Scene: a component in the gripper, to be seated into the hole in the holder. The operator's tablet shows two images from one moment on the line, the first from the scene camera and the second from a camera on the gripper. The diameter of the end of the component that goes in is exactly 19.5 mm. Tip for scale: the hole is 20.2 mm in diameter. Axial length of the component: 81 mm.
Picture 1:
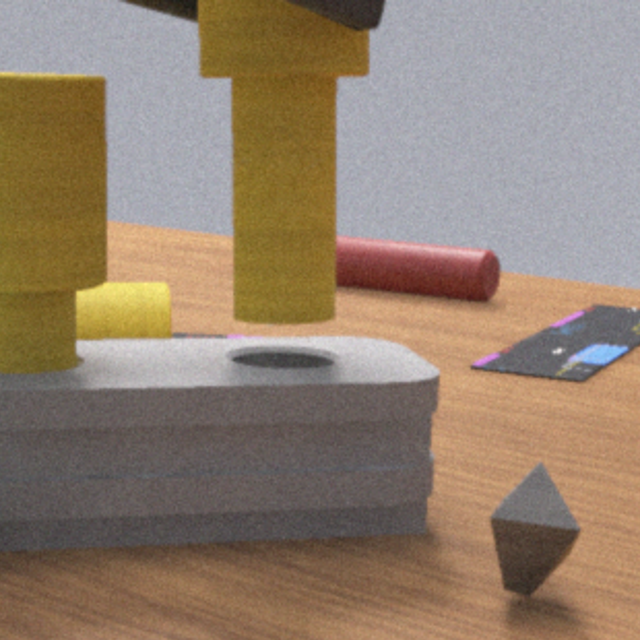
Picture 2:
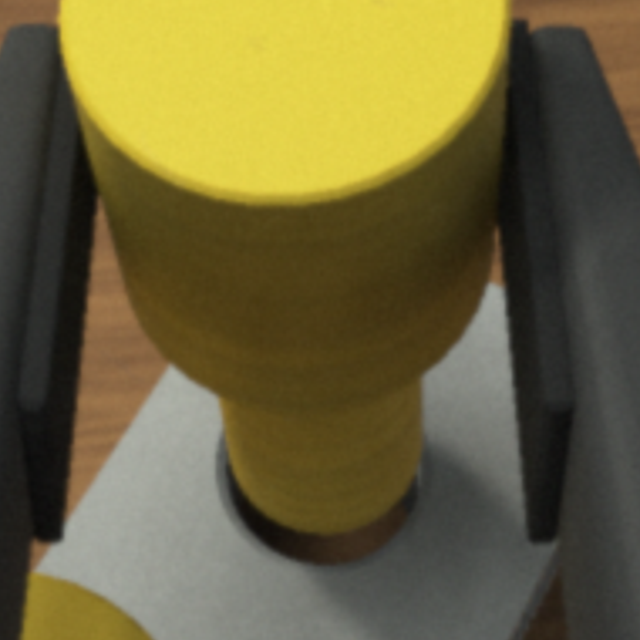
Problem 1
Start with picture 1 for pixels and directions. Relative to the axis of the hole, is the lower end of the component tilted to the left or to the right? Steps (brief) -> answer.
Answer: Lower end at x=284, y=317
50 mm back along its center line: x=283, y=44
If it were straight, that would be at x=292, y=43
The difference has a component of 8.5 px to the left
At about 5.5 px/mm, that's 8.5 / 5.5 = 1.5 mm
Its back end leans asin(1.5 / 50) = 2° that way, so its lower end points to the right
So: right
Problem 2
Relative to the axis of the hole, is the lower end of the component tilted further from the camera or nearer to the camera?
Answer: nearer
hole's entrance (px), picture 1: x=283, y=356
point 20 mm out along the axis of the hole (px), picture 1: x=286, y=252
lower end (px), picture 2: x=325, y=436
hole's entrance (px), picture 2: x=323, y=464
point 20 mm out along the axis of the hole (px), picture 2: x=326, y=388
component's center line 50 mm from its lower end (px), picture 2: x=303, y=205
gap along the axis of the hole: 7.5 mm
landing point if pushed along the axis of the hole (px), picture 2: x=324, y=464
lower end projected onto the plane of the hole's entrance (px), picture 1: x=283, y=356
